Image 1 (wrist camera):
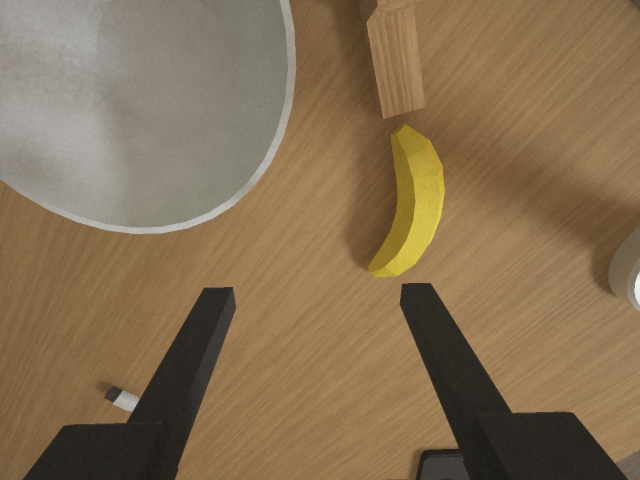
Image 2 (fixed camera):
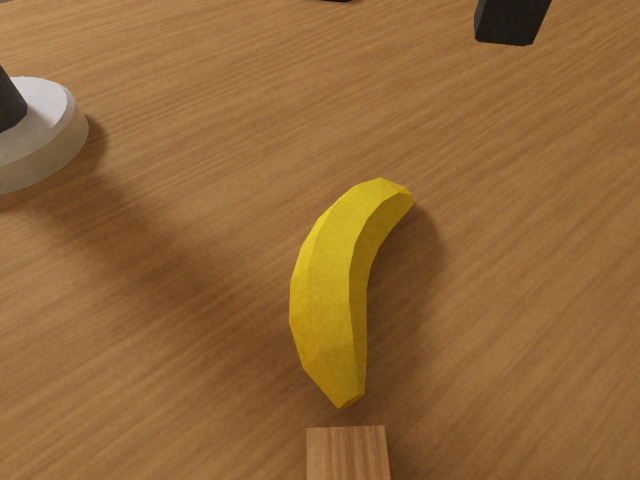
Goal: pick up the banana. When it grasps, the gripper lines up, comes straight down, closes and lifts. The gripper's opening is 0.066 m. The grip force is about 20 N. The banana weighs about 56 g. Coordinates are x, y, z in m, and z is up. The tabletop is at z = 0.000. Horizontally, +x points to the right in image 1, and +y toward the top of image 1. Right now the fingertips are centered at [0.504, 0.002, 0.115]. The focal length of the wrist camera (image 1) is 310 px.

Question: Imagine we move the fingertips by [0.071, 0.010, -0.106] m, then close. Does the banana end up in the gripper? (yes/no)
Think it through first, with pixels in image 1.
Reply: Open fingertips: [370, 195] and [464, 193]
Their height above the table: 0.009 m
Way in: clear.
The fingers overlap it by 0.019 m from their tips.
Width at the pads: 0.032 m
Once gripped, the pads press on it about 5° from head-on.
Weight: about 56 g
Center of mass: [410, 213], 0.015 m horizontally from the middle of where it's gripped
The pads can hold that.
Answer: yes

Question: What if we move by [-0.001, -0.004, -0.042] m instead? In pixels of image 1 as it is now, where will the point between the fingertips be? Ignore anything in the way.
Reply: [314, 255]

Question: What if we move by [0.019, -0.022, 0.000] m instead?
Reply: [362, 336]

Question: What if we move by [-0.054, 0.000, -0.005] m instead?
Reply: [186, 288]

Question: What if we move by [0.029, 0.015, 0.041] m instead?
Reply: [428, 335]
